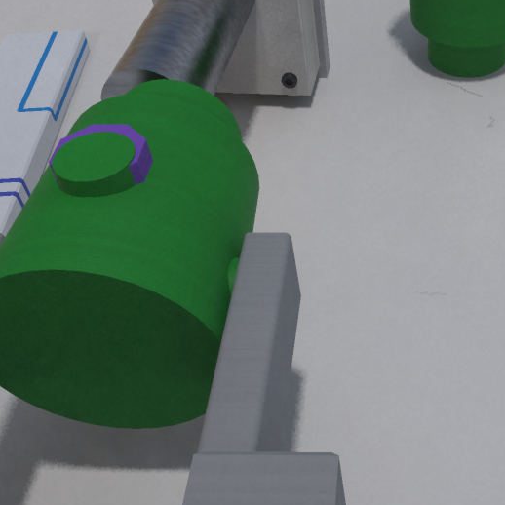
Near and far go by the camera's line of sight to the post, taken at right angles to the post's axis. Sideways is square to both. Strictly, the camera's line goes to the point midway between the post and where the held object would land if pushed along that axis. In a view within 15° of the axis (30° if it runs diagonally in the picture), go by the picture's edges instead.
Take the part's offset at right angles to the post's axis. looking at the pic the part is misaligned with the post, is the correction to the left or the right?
to the left

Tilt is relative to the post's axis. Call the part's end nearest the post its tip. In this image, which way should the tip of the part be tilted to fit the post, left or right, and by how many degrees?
Right, 3 degrees

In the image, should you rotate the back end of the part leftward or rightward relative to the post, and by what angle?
Leftward, 3°

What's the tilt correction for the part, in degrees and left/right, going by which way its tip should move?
3° right

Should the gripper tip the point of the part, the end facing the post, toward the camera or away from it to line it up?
Toward the camera

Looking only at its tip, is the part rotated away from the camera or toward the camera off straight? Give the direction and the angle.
Away from the camera, 3°

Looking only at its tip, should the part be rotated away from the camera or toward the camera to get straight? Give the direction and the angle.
Toward the camera, 3°
